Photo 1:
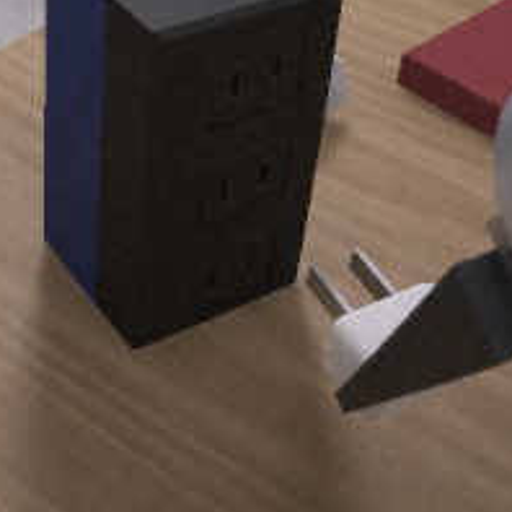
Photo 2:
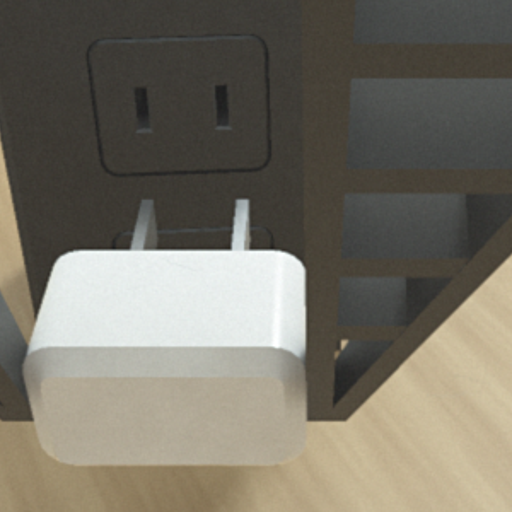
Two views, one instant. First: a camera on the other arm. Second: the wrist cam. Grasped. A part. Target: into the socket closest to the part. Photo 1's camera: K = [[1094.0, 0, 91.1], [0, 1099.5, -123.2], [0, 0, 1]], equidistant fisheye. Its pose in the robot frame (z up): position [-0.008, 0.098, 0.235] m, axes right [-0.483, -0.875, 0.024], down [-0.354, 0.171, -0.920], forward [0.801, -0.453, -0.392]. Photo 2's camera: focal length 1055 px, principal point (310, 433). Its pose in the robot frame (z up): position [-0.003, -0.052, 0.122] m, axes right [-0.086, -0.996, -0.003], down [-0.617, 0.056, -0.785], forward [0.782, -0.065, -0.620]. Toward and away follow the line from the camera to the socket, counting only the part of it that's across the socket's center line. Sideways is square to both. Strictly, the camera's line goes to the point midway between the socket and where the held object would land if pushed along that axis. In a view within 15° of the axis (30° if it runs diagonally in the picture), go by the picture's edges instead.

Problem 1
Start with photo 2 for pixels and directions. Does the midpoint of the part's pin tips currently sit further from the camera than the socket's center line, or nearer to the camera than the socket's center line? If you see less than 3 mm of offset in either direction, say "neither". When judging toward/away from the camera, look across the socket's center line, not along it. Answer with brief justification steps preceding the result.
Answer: Photo 2: leading end at (196, 218), socket at (182, 108)
Photo 1: leading end at (331, 264), socket at (244, 183)
Let g be the gap along the axis, d the offset away from photo 2's camera, and s the offset to the right in photo 2
s ≈ 2.3 mm
In photo 2 it looks 14.3 mm out along the axis: 0.36 g + 0.93 d - 0.02 s = 14.3
In photo 1 it looks 28.9 mm out along the axis: 0.8 g + 0.43 d + 0.42 s = 28.9
Solving: g = 33.6 mm, d = 2.4 mm
Answer: neither
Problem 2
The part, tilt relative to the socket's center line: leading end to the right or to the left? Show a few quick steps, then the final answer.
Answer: Leading end at (196, 218)
30 mm back along its center line: (176, 357)
If it were straight, that would be at (197, 339)
The difference has a component of 20.8 px to the left
At about 8.78 px/mm, that's 20.8 / 8.78 = 2.4 mm
Its back end leans asin(2.4 / 30) = 5° that way, so its leading end points to the right
Answer: Right
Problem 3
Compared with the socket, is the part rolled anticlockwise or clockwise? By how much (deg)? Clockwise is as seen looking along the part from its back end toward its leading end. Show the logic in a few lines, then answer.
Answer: Across its leading end, its midline runs from (144, 218) to (248, 218)
Matched to the socket, that would run from (144, 218) to (248, 218)
So it's rolled about 0°
Answer: 0 deg
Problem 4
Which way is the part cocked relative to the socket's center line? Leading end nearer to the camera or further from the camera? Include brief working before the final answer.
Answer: If it were straight, the part would be seen about 27° from end-on
It's seen about 32° from end-on
Its back end leans 32 - 27 = 5° further from the camera, so its leading end points nearer to the camera
Answer: Nearer
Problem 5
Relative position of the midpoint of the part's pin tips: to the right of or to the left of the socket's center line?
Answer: Right
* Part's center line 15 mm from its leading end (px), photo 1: (366, 306)
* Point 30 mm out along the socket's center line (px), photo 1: (316, 251)
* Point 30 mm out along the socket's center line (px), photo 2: (180, 190)
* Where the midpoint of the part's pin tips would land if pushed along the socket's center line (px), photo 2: (196, 123)
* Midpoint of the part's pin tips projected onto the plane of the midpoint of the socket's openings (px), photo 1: (250, 188)
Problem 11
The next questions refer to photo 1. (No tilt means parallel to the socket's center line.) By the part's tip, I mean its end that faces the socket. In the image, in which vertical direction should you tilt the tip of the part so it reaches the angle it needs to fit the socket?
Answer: Down
